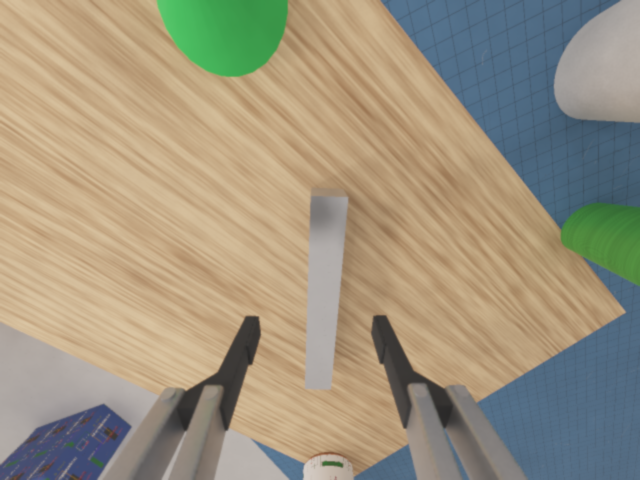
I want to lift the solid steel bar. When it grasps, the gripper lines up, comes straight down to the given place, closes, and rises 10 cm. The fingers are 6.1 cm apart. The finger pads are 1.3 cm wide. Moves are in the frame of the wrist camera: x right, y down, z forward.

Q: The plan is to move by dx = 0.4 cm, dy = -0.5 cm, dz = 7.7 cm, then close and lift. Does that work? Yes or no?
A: Yes
